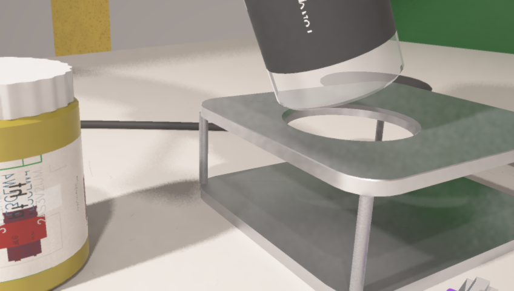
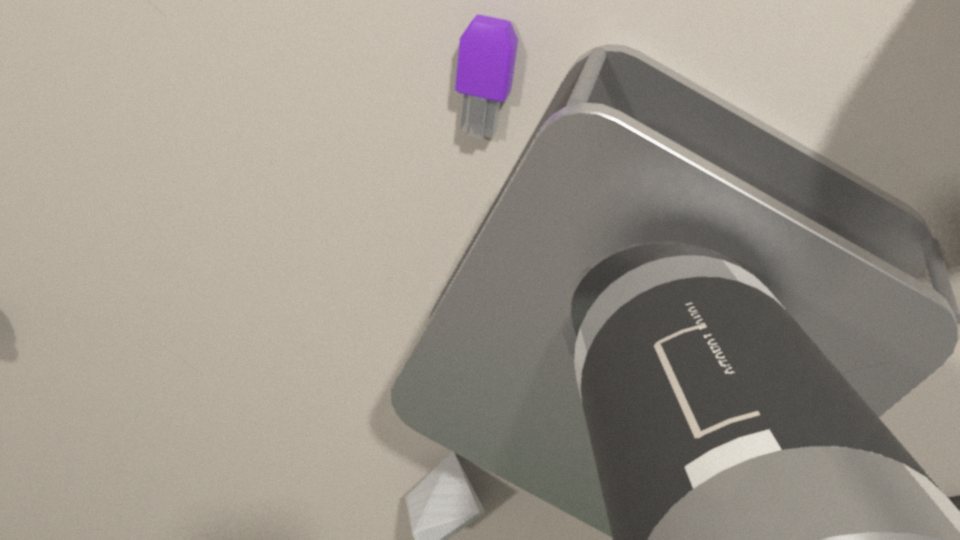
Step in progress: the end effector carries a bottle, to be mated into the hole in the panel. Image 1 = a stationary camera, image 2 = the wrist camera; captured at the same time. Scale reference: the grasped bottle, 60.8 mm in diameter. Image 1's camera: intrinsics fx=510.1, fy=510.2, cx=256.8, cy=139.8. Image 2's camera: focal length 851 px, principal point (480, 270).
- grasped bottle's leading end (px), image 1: (339, 83)
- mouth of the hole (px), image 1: (350, 119)
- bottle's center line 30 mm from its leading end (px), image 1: (322, 22)
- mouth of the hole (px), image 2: (668, 333)
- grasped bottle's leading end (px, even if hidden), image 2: (679, 352)
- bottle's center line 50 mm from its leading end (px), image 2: (726, 447)
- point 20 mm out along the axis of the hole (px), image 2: (662, 374)
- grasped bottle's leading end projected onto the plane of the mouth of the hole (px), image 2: (684, 313)
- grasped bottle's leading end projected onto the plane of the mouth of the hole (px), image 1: (336, 122)

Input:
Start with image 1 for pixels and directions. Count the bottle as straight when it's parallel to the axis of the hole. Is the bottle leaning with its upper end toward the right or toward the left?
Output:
Its upper end is leaning toward the left.

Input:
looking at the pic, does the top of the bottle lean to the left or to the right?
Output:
left

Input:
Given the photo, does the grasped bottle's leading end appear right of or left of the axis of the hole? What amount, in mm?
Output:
left, 7 mm

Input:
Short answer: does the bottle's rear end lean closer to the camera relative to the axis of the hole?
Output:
yes

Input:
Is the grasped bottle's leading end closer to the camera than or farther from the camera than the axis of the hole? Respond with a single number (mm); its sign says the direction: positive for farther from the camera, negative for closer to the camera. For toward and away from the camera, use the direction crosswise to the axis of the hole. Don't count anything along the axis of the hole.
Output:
-7

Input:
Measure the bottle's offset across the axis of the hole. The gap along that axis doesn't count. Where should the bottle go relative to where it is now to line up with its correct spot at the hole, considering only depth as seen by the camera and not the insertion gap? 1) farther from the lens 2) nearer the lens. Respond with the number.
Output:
1

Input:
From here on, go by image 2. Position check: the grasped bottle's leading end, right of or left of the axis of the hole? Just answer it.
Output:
right

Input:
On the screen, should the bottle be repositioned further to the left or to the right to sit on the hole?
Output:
It should be repositioned further to the left.
